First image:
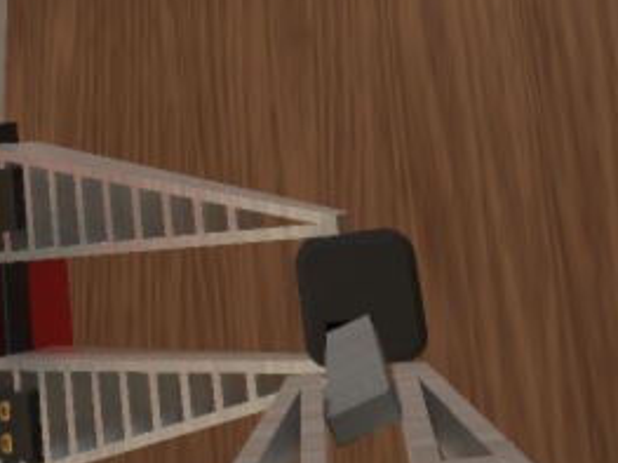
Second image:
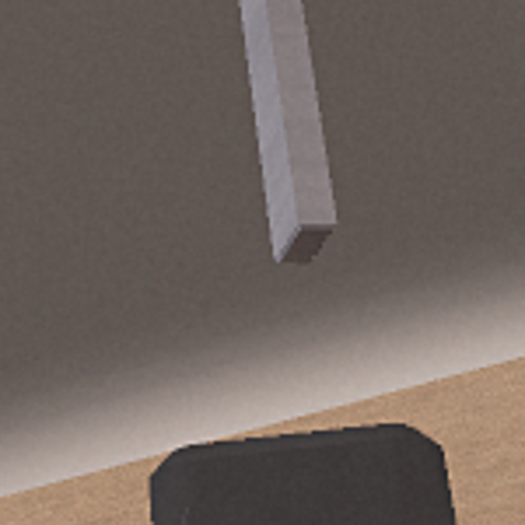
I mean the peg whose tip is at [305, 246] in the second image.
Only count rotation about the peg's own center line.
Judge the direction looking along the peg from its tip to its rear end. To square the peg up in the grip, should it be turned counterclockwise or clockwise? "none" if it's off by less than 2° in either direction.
counterclockwise
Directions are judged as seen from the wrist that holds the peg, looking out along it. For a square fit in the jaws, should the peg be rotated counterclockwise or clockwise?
clockwise
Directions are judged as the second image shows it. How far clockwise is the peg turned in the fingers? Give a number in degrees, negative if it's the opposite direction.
18
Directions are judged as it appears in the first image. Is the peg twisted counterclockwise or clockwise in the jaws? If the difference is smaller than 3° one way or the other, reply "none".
counterclockwise
